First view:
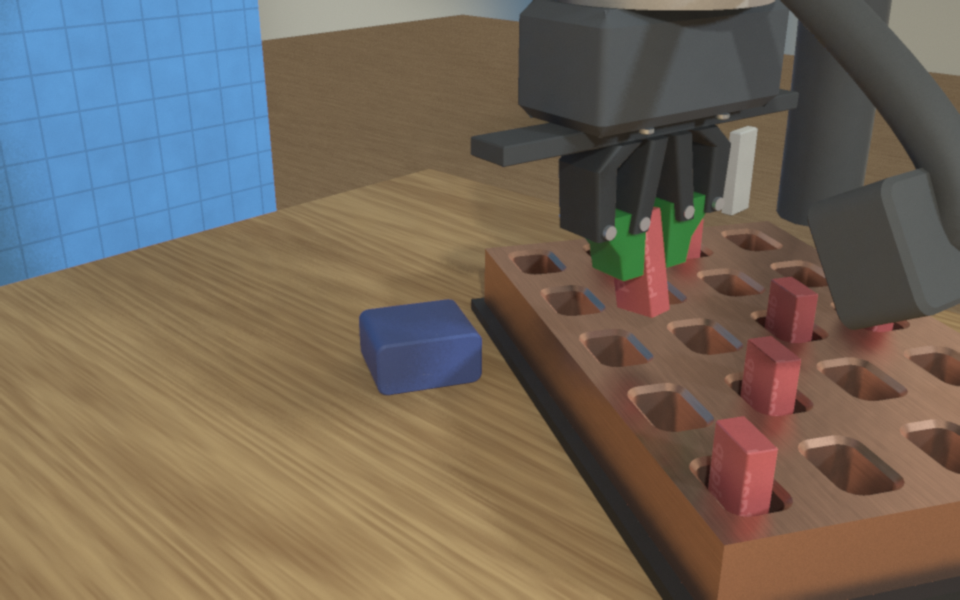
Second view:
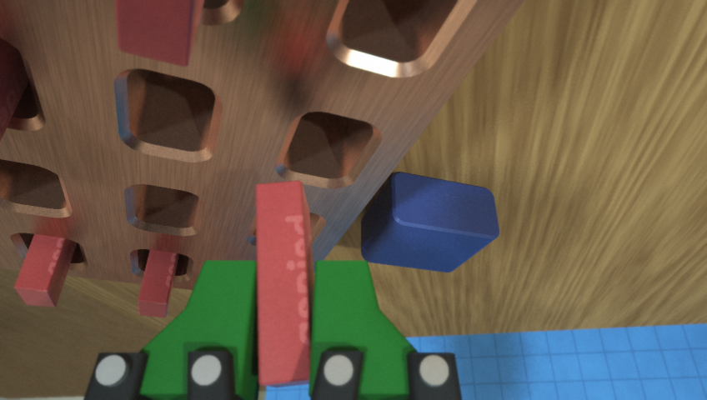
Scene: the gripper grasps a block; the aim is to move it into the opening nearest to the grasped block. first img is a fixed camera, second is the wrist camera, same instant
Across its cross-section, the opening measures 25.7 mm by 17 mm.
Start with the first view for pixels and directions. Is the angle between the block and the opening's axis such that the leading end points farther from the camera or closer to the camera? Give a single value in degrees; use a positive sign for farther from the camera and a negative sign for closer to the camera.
-1.2

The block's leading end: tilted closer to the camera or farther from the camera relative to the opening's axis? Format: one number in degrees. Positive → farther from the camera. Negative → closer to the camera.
-1.2
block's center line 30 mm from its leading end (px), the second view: (290, 343)

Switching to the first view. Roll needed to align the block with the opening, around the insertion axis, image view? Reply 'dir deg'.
cw 20.5

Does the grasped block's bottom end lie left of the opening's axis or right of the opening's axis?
right

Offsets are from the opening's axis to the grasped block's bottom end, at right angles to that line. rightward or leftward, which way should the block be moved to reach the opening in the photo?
leftward
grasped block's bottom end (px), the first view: (643, 308)
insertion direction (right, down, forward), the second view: [0.00, -0.86, 0.51]
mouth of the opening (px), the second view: (326, 154)
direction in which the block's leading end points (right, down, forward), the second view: [-0.10, -0.92, 0.39]
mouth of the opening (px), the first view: (615, 347)

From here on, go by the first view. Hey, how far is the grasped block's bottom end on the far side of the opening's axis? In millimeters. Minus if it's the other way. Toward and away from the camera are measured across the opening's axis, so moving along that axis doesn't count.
3
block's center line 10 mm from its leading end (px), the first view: (640, 282)
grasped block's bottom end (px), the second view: (284, 198)
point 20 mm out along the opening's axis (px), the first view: (618, 295)

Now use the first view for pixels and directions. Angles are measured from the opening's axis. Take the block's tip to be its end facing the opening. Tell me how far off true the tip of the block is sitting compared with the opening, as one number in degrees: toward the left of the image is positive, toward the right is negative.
-9.5°
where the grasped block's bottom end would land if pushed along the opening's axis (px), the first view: (640, 345)
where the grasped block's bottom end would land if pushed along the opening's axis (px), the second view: (289, 143)

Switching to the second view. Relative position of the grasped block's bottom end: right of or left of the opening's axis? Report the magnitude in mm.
left, 9 mm

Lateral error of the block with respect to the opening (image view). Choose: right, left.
Left

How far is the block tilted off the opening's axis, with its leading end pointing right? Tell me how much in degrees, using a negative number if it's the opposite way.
-6.7

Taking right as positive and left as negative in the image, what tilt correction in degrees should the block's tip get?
6.7°
